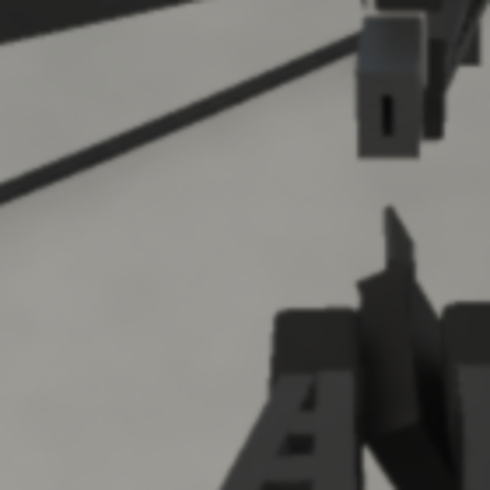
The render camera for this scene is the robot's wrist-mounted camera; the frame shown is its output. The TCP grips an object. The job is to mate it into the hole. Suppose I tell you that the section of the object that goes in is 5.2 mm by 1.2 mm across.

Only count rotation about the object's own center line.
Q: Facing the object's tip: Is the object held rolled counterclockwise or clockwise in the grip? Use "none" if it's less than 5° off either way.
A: clockwise
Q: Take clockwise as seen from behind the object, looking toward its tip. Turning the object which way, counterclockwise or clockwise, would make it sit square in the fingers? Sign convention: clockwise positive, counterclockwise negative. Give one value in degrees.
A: +25
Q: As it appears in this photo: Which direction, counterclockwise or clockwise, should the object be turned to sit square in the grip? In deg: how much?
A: clockwise, 25°
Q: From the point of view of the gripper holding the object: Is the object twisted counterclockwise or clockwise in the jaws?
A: counterclockwise
